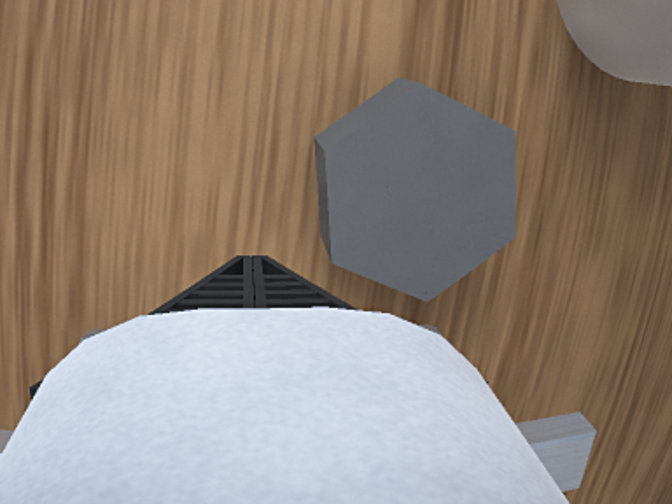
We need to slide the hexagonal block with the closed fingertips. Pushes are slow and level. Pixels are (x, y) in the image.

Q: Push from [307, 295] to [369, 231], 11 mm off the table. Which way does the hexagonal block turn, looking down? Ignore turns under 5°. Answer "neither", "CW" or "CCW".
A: neither
